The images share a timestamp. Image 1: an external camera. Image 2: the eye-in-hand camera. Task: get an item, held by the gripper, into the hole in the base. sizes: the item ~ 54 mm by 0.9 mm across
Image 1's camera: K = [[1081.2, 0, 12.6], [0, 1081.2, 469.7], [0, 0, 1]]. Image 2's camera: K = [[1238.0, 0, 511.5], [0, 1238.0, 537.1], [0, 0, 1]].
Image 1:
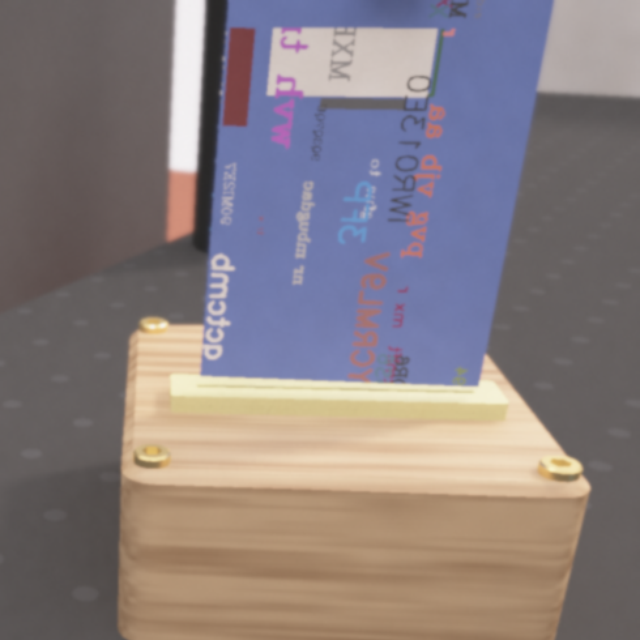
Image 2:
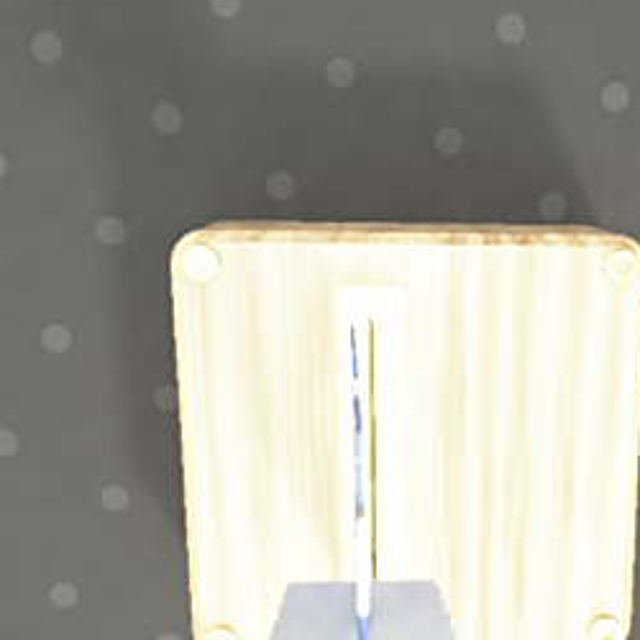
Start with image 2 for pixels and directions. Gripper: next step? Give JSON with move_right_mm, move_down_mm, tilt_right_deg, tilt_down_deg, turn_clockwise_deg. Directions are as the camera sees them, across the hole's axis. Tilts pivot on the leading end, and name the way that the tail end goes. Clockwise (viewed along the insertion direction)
{"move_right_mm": 3.2, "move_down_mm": 0.0, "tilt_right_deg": -1, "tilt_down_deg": -1, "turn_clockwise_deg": 0}
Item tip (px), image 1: (337, 381)
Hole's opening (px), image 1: (333, 388)
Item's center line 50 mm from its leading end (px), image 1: (372, 119)
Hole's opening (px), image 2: (372, 467)
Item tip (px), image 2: (355, 470)
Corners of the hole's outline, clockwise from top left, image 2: (366, 323), (374, 323), (378, 601), (371, 601)
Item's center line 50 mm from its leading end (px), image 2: (359, 559)
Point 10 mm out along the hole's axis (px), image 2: (373, 480)
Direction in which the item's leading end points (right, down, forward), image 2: [-0.13, -0.31, 0.94]
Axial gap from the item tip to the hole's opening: 3 mm
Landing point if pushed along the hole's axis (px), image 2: (355, 467)
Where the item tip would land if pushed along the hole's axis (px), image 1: (335, 394)

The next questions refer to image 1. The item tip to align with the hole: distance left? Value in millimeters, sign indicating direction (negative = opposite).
1

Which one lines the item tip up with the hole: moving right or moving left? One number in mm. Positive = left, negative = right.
1

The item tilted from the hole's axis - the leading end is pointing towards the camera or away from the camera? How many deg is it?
Towards, 1°

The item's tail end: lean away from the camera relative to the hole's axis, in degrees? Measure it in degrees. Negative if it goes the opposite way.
1
